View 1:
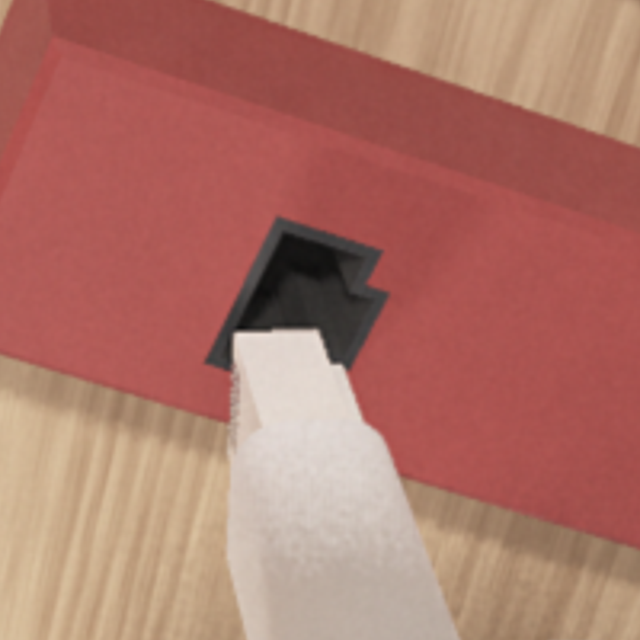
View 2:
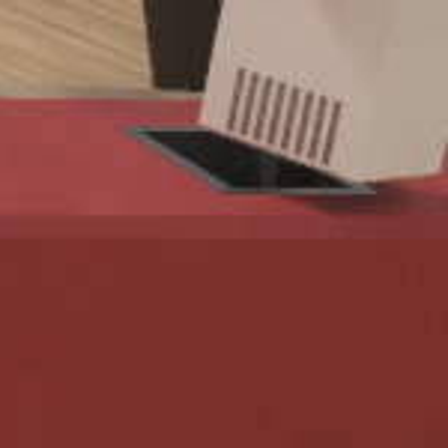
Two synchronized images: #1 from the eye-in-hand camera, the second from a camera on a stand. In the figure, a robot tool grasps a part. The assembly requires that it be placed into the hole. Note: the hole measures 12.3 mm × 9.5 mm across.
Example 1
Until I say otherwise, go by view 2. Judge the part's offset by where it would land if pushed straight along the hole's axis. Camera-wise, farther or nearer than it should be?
Nearer

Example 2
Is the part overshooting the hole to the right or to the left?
right

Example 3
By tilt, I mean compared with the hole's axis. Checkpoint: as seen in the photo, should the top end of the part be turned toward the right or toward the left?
left

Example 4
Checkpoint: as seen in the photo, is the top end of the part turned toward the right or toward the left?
right

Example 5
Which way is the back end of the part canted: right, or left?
It's canted right.
